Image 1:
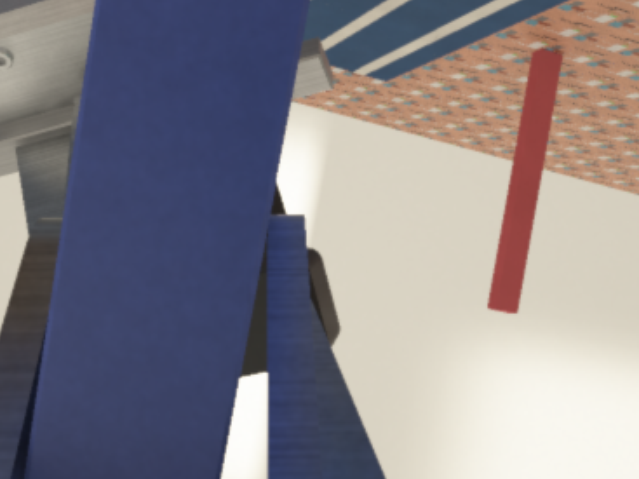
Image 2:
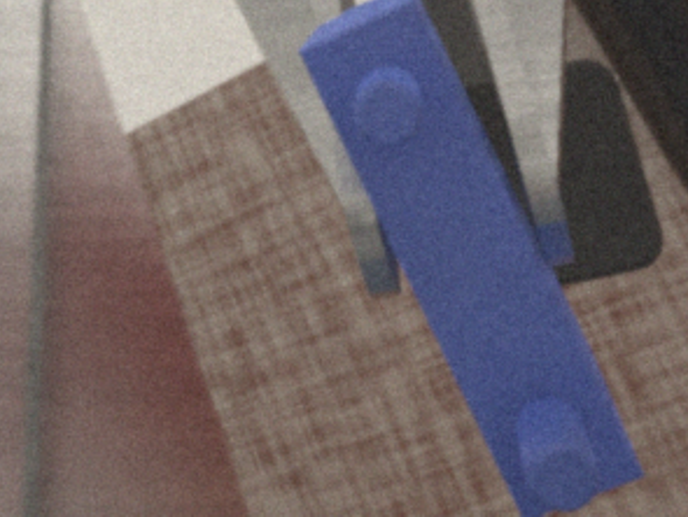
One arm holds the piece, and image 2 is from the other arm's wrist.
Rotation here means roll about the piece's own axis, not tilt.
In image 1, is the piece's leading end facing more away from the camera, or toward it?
away
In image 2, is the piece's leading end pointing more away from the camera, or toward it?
toward
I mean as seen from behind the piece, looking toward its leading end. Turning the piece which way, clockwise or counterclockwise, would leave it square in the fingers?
counterclockwise
